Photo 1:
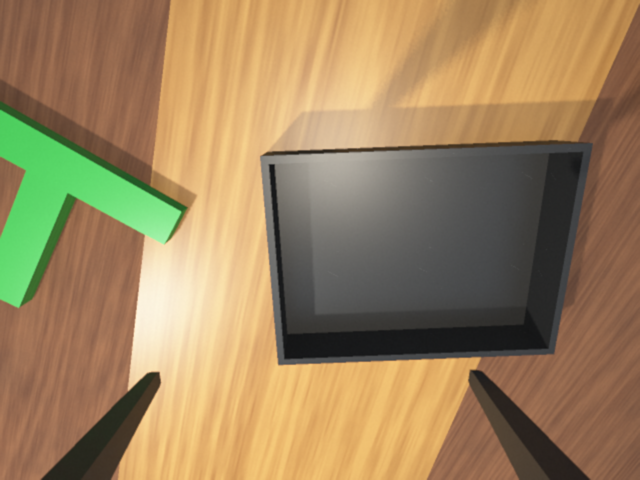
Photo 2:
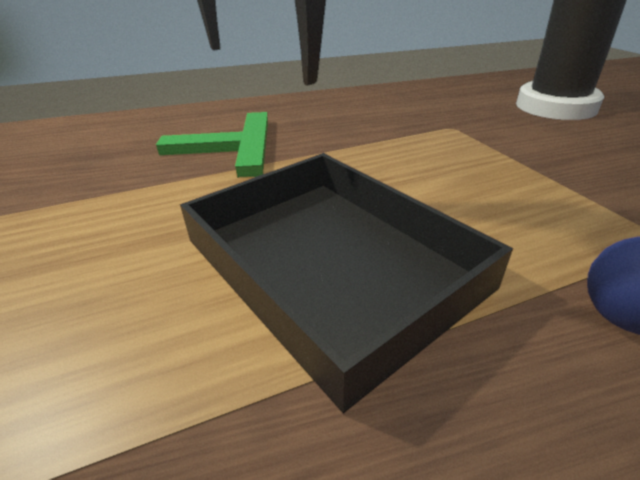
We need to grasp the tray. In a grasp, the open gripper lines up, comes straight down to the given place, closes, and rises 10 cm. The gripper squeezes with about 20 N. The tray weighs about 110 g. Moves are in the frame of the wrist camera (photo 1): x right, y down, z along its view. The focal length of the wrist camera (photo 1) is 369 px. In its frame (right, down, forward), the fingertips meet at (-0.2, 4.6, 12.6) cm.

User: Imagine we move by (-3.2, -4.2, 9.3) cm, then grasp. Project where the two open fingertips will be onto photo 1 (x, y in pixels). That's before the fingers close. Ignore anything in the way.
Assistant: (173, 246) and (351, 246)

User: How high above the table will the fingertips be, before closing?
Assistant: 1.1 cm

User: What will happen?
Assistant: It's held firmly, and lifts cleanly.
